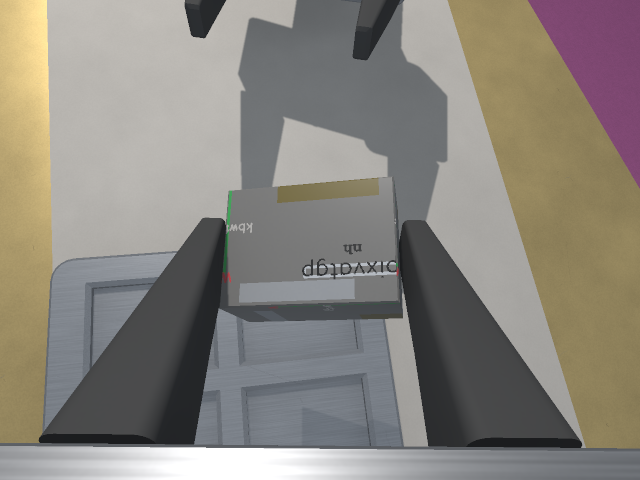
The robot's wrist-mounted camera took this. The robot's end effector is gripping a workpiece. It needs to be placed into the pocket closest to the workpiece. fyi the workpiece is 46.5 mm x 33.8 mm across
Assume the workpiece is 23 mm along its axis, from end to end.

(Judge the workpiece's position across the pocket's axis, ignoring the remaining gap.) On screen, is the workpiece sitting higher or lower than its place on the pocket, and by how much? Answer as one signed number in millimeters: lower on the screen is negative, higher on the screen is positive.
+5 mm
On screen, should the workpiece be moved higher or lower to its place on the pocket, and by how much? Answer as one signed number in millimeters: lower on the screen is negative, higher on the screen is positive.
-5 mm
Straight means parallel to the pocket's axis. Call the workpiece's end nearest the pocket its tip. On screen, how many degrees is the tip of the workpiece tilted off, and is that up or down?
2°, down
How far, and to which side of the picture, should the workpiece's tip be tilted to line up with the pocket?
19° to the left
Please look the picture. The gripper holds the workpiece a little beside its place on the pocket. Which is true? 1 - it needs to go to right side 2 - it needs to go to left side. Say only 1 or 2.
2
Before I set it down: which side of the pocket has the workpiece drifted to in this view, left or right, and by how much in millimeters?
Right, 3 millimeters
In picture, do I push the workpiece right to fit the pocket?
No
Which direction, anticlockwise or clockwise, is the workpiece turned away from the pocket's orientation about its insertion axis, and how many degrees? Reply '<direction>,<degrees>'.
clockwise,7
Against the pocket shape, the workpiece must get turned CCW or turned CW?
CCW
